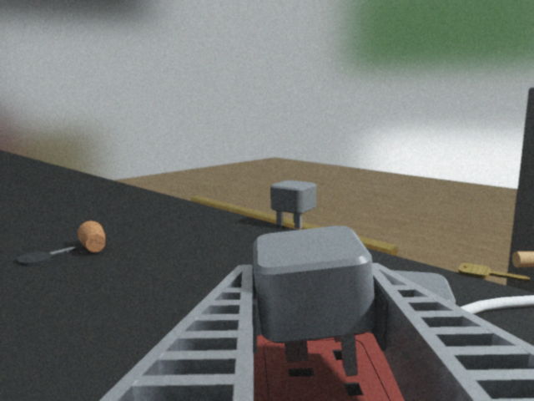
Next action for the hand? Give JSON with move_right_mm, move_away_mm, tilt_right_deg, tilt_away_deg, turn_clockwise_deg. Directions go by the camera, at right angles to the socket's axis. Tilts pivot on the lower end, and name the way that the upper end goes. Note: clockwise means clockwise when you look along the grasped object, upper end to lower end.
{"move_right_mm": 1.2, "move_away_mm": 2.7, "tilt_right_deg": 6, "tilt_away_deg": 1, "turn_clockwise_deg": -2}
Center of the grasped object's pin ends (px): (317, 356)
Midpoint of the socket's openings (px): (321, 371)
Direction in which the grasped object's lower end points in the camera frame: [0.11, 0.97, 0.23]
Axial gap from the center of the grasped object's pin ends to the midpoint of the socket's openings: 8 mm
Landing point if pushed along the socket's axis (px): (317, 375)
